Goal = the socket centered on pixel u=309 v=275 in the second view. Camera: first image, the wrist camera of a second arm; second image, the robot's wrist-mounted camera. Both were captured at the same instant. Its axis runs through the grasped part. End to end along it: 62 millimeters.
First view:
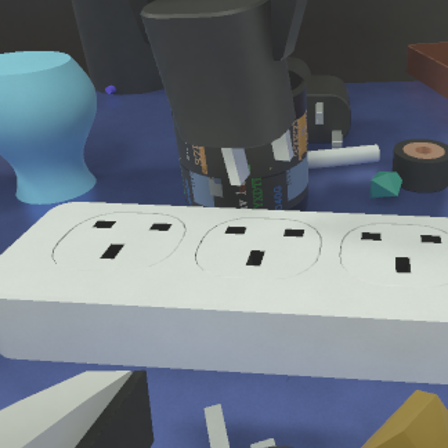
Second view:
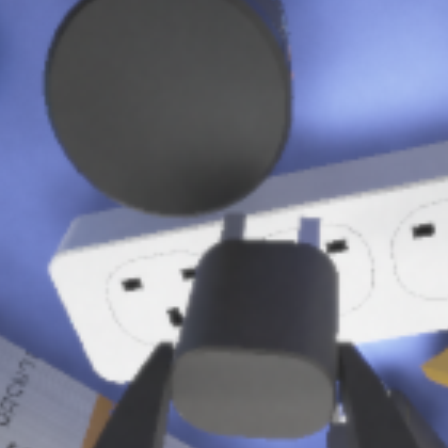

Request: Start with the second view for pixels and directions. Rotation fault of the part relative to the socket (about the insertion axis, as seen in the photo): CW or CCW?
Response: CW
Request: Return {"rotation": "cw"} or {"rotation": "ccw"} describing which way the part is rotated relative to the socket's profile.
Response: {"rotation": "cw"}
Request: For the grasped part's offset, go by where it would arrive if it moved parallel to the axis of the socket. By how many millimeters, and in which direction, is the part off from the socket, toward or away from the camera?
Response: 23.0 mm toward the camera
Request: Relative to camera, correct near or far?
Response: Far
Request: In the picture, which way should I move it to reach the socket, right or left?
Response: right
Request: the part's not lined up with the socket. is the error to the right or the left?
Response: to the left
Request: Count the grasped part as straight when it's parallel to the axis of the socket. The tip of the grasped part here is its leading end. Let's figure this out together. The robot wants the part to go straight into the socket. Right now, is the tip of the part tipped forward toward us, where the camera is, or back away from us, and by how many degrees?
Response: Forward toward us, 7 degrees.
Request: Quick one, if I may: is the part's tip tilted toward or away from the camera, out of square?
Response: Toward
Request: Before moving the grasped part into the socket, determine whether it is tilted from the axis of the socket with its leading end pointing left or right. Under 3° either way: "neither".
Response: Right
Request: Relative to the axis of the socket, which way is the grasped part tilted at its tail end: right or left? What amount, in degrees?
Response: Left, 5°
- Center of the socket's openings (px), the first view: [259, 245]
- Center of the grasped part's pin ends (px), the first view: [249, 169]
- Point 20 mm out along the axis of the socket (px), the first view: [255, 197]
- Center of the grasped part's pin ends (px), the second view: [272, 245]
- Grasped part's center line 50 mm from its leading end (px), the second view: [256, 362]
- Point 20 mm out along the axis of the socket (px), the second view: [312, 308]
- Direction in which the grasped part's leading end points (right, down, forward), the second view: [0.10, -0.68, 0.73]
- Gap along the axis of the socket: 18.1 mm
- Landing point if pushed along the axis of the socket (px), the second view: [273, 218]
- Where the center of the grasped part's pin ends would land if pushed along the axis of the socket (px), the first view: [252, 210]
